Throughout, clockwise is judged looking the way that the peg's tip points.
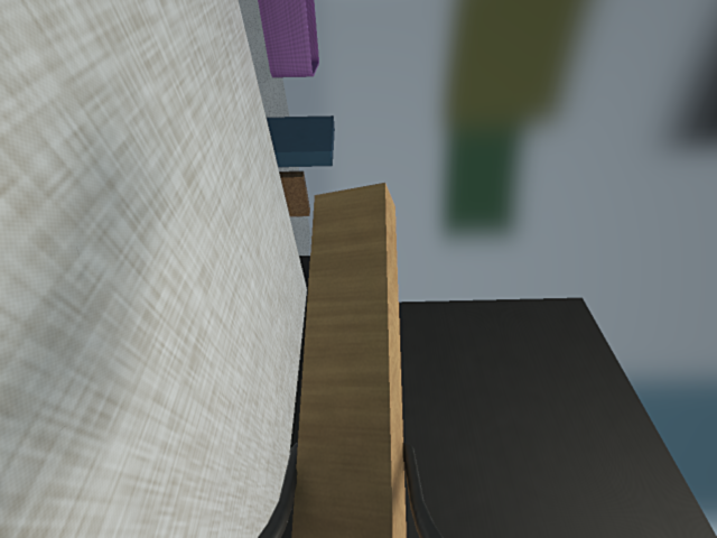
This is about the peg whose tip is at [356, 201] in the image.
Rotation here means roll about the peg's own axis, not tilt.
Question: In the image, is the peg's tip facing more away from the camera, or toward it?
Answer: Away
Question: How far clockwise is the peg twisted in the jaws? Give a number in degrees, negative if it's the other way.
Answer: -18
